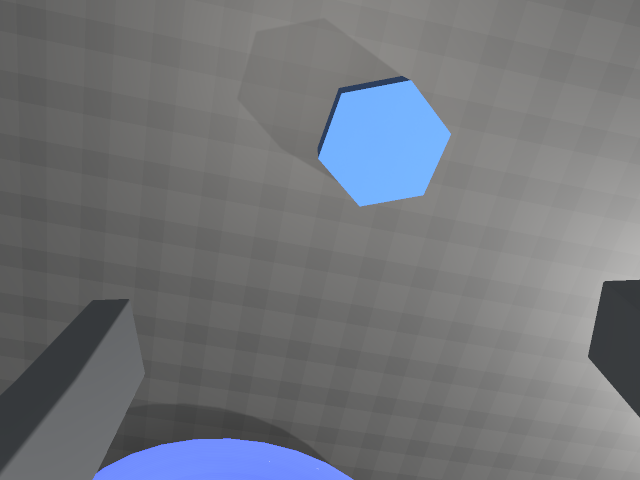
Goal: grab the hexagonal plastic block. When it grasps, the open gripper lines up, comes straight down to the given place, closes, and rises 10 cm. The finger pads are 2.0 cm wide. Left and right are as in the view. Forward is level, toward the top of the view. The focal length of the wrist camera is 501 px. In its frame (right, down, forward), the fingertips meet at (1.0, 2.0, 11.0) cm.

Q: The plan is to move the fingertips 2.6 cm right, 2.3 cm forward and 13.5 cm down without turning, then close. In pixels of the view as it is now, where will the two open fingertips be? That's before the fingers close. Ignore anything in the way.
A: (283, 126) and (507, 117)

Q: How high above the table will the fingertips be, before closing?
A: 0.8 cm

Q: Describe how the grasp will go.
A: It's held firmly, and lifts cleanly.

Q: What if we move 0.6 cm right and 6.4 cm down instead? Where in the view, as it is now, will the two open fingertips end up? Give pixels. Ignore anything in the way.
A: (215, 230) and (512, 219)

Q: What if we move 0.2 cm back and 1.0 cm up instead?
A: (125, 371) and (619, 352)

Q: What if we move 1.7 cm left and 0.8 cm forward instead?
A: (51, 308) and (522, 290)

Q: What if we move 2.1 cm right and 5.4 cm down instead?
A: (258, 241) and (572, 230)

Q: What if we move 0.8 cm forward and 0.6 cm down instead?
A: (141, 295) and (588, 278)

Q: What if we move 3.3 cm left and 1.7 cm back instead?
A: (3, 400) and (438, 383)
